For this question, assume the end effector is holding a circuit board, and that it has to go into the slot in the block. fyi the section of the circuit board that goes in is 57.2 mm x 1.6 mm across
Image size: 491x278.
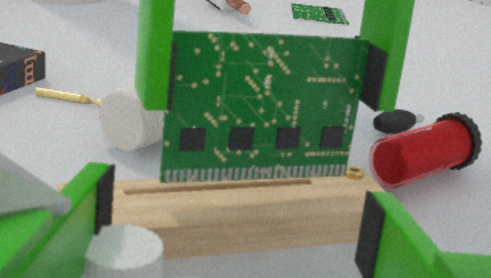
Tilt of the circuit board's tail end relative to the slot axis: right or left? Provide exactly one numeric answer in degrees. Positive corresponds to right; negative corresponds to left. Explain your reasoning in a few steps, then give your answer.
Leading end at (256, 178)
30 mm back along its center line: (269, 79)
If it were straight, that would be at (267, 80)
The difference has a component of 2.5 px right
At about 3.67 px/mm, that's 2.5 / 3.67 = 0.7 mm
Its tail end leans asin(0.7 / 30) = 1° that way, so its leading end points left
Final answer: 1

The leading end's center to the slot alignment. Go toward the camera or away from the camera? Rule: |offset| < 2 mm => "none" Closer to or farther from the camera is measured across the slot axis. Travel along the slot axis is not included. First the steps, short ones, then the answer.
Leading end at (256, 178), slot at (221, 186)
Gap along the axis ≈ 5.8 mm
Pushed straight in, it lands at (254, 196)
Its miss has a component of 6.3 px toward the camera
Scale that way ≈ 1.55 px/mm
Offset = 6.3 / 1.55 = 4.1 mm
Final answer: away

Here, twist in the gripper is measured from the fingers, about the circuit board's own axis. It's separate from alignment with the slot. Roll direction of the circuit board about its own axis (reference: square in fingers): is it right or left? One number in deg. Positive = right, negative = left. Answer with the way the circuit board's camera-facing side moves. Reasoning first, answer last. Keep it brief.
Across its leading end, its midline runs from (162, 182) to (341, 175)
Square in the fingers, that would run from (162, 181) to (342, 175)
So it's rolled about 1° right
Final answer: 1

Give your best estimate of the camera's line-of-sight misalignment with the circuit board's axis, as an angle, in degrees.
65°

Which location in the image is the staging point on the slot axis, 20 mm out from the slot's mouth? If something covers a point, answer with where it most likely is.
(227, 124)

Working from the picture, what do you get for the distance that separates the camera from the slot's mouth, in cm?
19.1 cm

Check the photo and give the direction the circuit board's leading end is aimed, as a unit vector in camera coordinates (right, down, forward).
[-0.09, 0.91, 0.40]

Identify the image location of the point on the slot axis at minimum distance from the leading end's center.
(223, 169)
